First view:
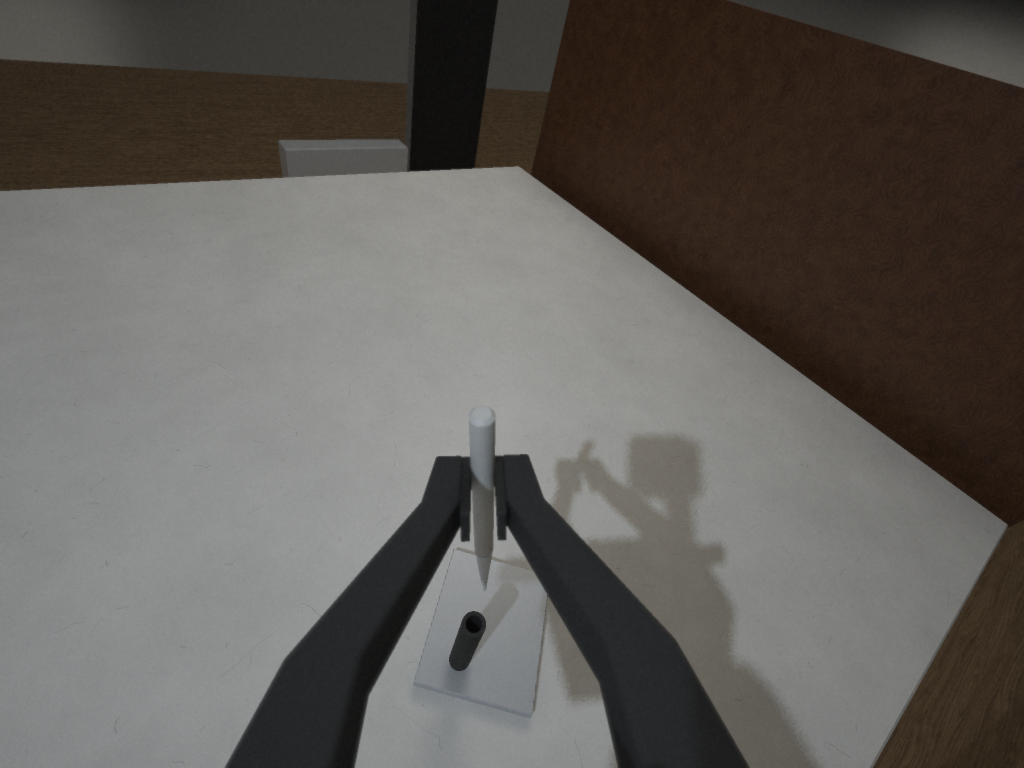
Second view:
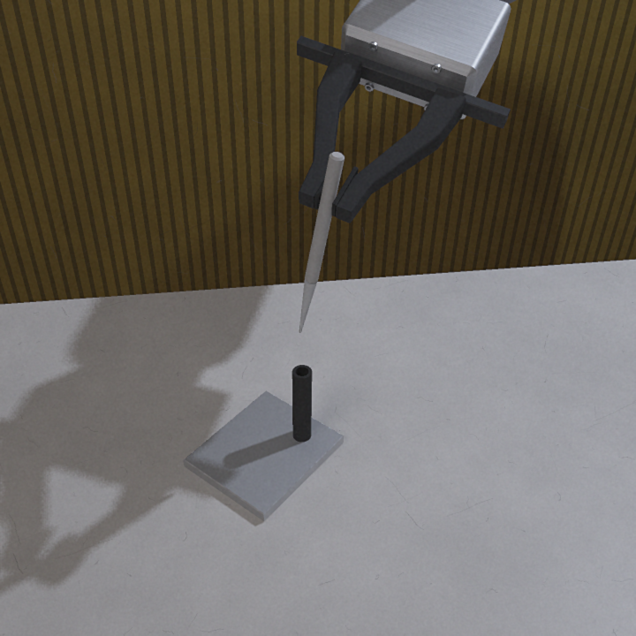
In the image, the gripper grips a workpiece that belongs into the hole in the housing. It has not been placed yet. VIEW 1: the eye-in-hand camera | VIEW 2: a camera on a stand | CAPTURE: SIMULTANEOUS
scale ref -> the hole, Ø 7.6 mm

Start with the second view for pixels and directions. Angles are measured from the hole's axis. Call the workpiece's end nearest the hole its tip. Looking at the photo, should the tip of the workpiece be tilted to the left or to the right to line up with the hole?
To the right.
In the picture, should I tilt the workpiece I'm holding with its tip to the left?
No
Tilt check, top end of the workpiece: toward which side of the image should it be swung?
Left
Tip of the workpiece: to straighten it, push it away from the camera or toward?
Toward
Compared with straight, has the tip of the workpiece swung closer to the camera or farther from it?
farther
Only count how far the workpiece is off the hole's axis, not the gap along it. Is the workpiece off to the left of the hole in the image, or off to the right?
It's off to the left.
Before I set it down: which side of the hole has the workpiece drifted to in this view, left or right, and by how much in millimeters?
Left, 1.1 millimeters
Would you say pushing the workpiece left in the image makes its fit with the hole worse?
Yes
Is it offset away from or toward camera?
Toward
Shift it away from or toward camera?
Away
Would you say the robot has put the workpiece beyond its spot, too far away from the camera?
No
